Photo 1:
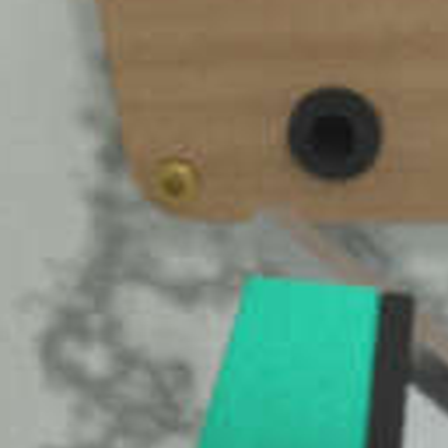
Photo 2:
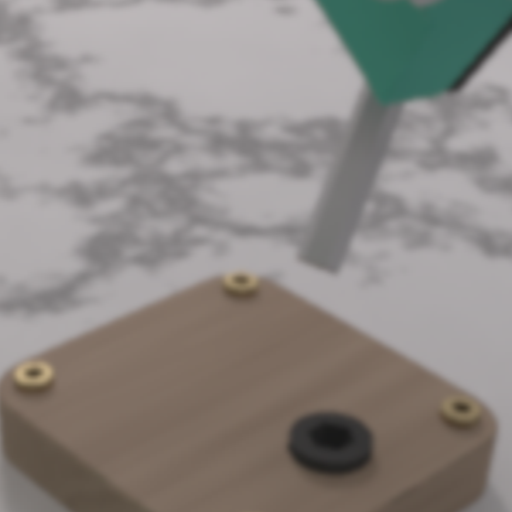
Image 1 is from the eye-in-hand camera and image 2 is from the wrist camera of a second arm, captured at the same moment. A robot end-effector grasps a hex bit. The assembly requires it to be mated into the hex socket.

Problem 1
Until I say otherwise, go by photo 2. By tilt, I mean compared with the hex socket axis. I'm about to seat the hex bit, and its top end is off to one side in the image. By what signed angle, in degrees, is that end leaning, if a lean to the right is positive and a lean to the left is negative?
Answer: 16°
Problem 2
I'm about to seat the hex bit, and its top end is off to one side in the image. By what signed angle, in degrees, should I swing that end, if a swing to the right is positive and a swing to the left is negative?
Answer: -16°
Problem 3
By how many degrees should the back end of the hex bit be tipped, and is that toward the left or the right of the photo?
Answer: 16°, toward the left.
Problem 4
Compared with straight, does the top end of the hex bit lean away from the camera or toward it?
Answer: away
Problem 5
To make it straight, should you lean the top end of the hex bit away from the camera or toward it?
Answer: toward
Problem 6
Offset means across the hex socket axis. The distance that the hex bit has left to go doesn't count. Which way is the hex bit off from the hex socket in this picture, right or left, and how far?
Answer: Left, 3.4 mm
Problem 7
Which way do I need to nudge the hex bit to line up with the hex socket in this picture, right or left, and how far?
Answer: Right, 3.4 mm
